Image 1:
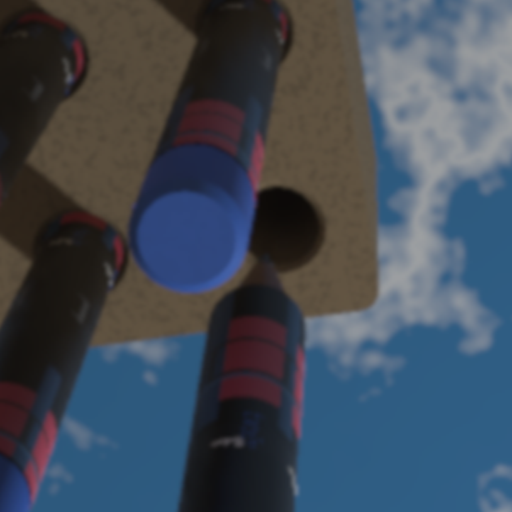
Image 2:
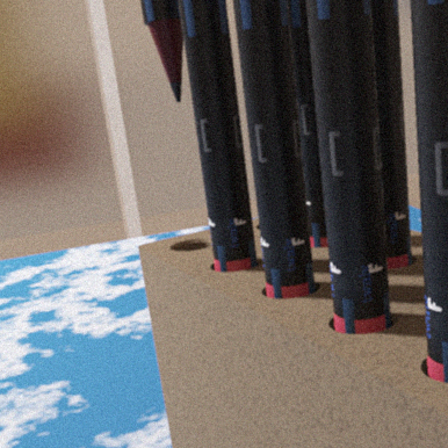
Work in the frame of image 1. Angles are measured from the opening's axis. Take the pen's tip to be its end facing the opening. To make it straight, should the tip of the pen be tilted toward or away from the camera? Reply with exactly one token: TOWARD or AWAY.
AWAY
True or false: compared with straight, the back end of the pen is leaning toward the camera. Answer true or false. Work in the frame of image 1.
false
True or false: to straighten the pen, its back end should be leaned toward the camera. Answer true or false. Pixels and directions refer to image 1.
true
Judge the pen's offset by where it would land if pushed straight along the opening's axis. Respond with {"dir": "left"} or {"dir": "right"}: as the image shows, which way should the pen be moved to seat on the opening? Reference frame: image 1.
{"dir": "right"}
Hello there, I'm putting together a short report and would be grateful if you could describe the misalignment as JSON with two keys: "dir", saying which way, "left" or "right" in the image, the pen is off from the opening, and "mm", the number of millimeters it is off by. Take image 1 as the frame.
{"dir": "left", "mm": 1}
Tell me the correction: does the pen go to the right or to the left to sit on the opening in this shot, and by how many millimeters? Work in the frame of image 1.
To the right, 1 millimeter
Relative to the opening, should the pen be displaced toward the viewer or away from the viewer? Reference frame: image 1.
Away from the viewer
